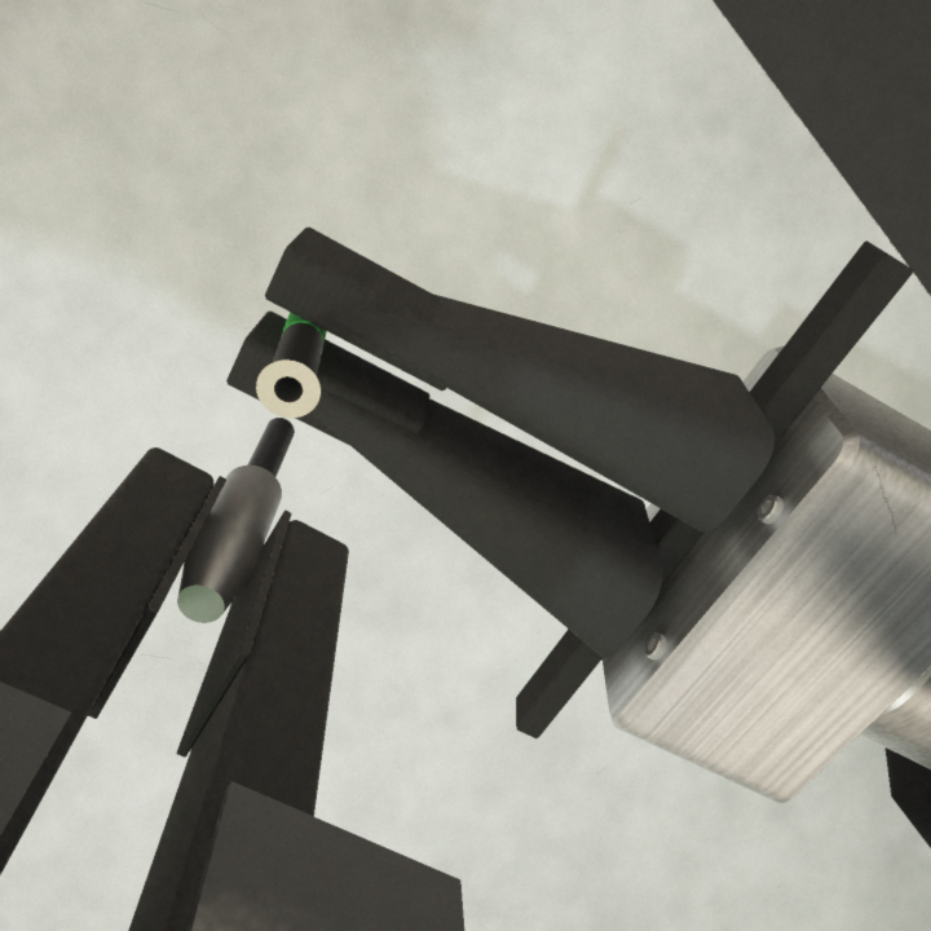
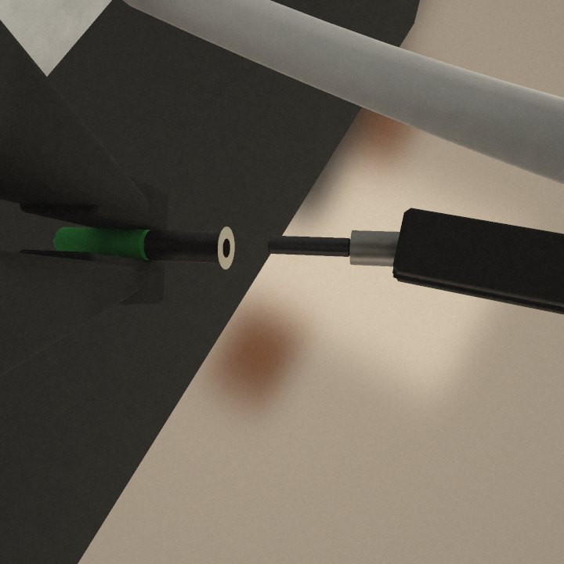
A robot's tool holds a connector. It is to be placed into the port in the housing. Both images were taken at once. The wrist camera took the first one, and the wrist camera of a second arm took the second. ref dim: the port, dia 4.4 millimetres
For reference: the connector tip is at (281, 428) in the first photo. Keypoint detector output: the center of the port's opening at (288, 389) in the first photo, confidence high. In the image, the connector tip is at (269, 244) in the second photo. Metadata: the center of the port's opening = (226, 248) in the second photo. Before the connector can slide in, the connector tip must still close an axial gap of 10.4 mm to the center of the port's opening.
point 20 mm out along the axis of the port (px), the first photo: (270, 453)
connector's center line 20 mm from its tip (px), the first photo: (249, 499)
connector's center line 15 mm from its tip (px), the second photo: (337, 247)
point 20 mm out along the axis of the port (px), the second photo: (312, 251)
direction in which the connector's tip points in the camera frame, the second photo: [-0.97, -0.05, 0.22]
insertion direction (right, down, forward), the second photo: [-0.95, -0.05, 0.29]
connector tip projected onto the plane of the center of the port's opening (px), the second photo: (225, 242)
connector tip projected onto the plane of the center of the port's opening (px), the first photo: (290, 397)
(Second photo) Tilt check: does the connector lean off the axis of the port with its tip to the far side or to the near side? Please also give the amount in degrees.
4° to the near side
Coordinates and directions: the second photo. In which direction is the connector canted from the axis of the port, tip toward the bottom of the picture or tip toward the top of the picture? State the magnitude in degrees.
0°
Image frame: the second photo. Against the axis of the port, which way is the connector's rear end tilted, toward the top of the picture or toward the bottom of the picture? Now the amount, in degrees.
0°
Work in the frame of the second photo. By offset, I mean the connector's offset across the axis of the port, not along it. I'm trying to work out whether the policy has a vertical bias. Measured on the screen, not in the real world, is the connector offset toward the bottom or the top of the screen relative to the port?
Top
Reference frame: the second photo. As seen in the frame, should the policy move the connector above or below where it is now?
Below
